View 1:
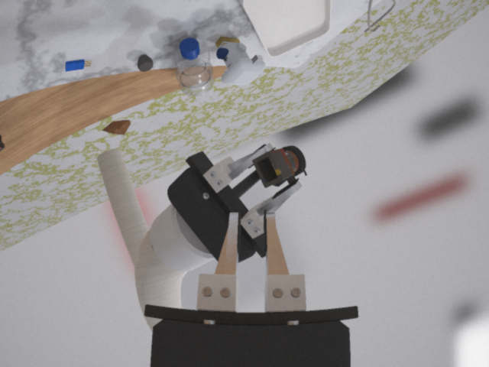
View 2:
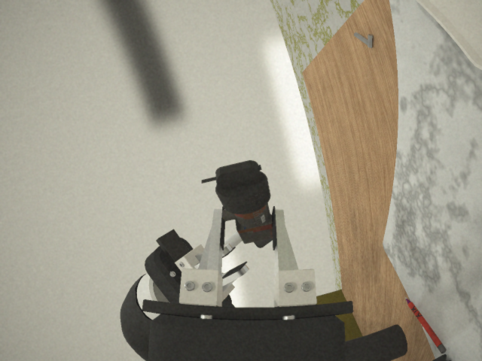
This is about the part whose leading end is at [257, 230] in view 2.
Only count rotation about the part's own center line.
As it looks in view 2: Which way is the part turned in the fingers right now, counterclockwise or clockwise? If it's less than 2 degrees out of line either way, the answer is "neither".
counterclockwise
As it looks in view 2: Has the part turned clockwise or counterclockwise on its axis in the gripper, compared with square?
counterclockwise
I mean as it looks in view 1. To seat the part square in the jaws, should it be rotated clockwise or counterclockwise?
counterclockwise
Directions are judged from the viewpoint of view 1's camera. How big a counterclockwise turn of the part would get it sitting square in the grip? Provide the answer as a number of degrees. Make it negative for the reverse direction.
9
